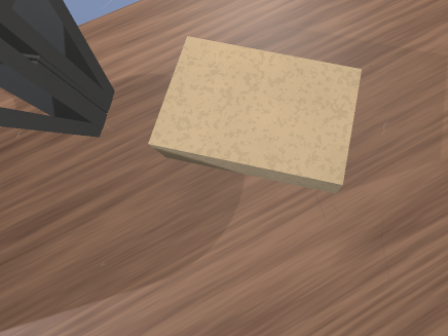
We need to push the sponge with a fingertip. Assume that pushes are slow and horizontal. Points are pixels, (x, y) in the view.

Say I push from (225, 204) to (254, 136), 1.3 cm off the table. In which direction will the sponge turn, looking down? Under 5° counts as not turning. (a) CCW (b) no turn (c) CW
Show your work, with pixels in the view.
In the view, it goes mostly up.
The center of mass is at (261, 114).
The push's line passes through the center of mass.
Pushing up, through the center of mass, slides it with almost no turn.
Answer: b
